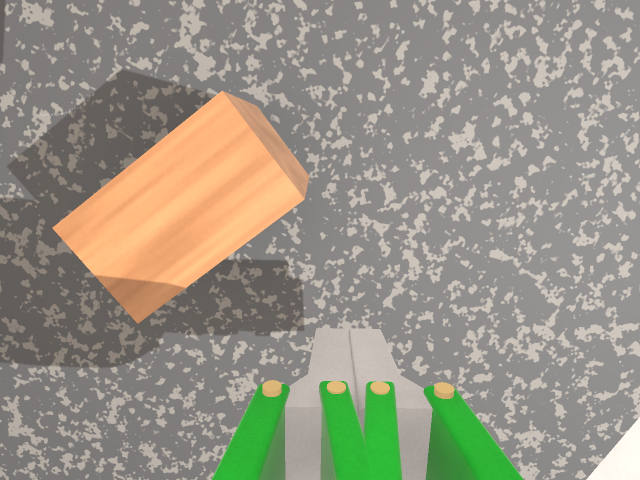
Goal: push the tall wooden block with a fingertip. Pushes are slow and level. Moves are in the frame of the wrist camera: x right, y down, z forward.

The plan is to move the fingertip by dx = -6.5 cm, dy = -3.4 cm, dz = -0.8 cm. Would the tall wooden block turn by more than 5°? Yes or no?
Yes

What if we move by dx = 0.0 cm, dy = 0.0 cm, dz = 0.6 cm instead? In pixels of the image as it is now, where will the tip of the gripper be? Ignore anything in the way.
(346, 353)

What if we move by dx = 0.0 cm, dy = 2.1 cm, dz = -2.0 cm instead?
(351, 452)

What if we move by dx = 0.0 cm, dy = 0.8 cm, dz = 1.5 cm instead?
(345, 370)
